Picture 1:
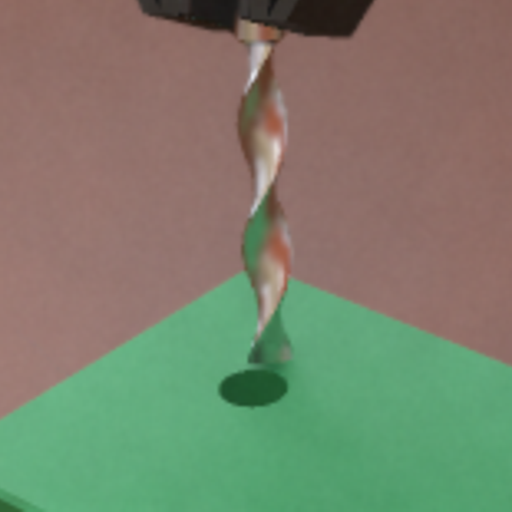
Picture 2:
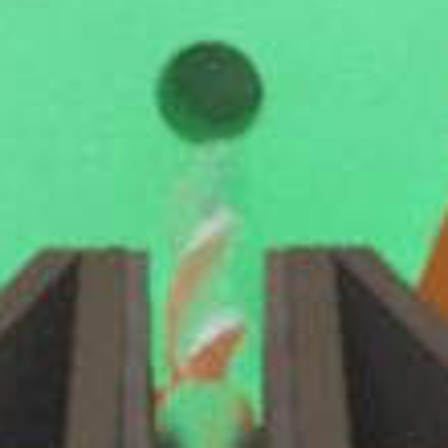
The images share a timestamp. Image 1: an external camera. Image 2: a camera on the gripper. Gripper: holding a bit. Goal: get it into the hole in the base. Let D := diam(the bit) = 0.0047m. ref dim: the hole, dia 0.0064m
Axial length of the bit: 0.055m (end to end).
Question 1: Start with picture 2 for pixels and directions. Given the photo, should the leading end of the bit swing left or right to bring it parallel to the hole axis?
right
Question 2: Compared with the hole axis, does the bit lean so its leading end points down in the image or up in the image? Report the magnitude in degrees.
up, 15.2°
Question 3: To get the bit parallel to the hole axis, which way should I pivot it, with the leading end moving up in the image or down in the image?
down
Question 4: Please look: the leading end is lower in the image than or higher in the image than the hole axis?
lower
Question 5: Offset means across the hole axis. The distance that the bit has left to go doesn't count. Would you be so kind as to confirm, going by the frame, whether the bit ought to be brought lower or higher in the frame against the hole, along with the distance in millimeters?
Higher, 4 mm
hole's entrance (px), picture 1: (253, 388)
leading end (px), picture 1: (270, 359)
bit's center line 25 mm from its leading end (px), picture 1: (261, 95)
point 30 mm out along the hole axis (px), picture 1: (228, 97)
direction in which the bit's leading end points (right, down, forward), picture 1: [0.05, 1.00, 0.09]
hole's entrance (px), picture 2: (209, 94)
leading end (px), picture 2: (206, 167)
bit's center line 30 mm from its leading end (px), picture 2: (207, 421)
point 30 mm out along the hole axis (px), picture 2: (172, 159)
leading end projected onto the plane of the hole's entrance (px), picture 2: (206, 165)
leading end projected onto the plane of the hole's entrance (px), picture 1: (271, 364)
